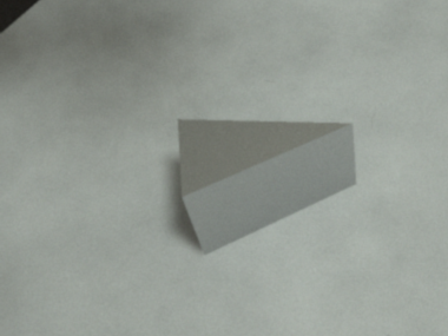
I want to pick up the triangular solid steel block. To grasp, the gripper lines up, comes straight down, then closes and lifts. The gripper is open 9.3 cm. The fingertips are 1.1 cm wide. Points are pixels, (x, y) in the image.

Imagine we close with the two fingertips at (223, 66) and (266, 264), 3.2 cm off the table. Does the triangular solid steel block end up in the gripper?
Yes
